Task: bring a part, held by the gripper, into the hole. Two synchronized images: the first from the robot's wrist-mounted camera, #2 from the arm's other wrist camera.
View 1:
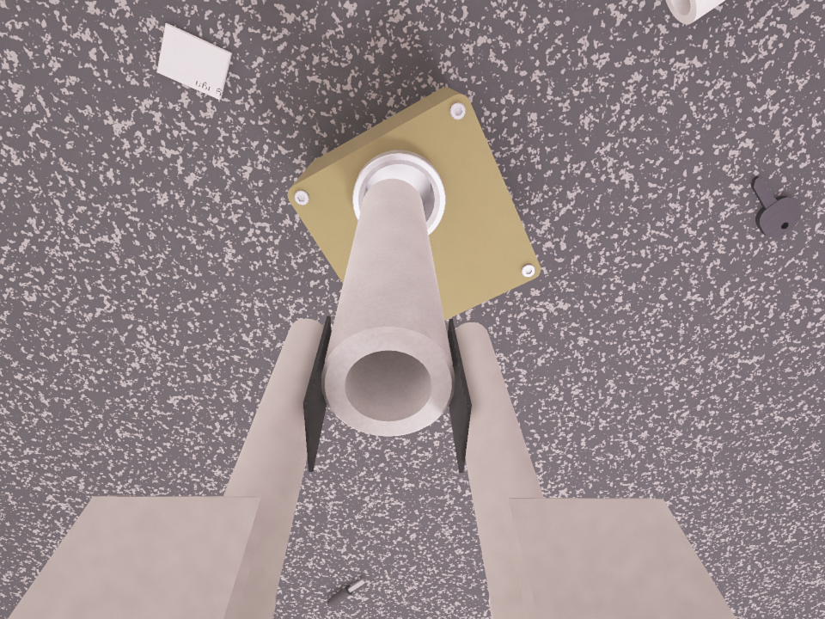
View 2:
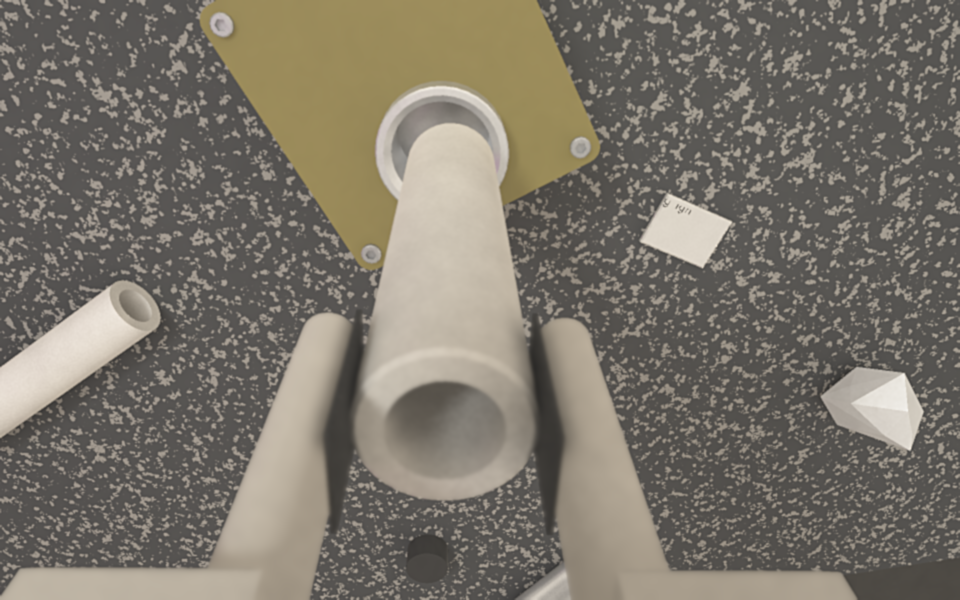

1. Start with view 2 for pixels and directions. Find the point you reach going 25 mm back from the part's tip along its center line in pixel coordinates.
(450, 198)
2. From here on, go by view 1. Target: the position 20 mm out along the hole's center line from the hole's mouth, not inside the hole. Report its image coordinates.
(399, 216)
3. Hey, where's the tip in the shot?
(392, 209)
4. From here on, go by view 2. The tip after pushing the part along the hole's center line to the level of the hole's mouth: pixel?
(451, 155)
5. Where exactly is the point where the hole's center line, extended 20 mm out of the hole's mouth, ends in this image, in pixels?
(440, 177)
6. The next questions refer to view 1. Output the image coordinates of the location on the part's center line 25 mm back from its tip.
(392, 230)
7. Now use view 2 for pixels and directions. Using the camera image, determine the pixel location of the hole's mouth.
(442, 155)
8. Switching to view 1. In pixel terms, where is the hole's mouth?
(399, 201)
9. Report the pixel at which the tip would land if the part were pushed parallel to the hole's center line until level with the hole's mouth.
(392, 201)
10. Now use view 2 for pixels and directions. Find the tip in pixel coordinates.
(451, 167)
